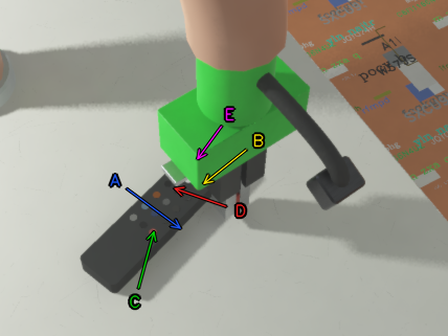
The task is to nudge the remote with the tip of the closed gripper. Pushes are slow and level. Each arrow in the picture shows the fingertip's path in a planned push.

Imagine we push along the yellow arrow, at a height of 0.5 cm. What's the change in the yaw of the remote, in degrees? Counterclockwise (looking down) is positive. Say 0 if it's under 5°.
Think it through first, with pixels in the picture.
The push goes from (246, 149) to (204, 183).
In the picture, it goes mostly left.
The center of mass is at (158, 215).
The push's line passes through the center of mass.
Pushing left, through the center of mass, slides it with almost no turn.
Answer: 0
